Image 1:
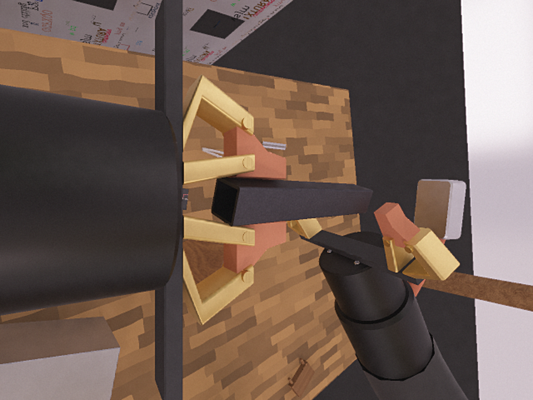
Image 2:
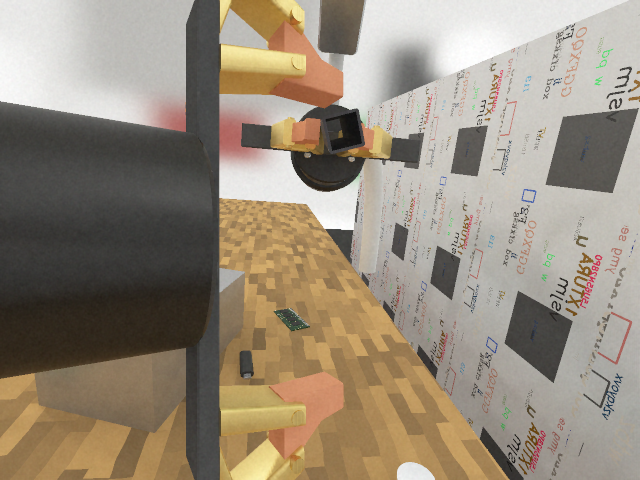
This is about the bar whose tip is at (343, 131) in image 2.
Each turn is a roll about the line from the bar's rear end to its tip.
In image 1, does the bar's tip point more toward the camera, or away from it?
Away
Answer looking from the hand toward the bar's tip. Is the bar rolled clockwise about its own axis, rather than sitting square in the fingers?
Yes
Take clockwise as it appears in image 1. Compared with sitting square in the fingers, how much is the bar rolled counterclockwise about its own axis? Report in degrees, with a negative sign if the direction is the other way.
-19
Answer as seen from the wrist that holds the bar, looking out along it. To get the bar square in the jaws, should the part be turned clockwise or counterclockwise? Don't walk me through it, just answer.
Counterclockwise
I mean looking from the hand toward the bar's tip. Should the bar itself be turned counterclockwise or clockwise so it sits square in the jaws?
Counterclockwise
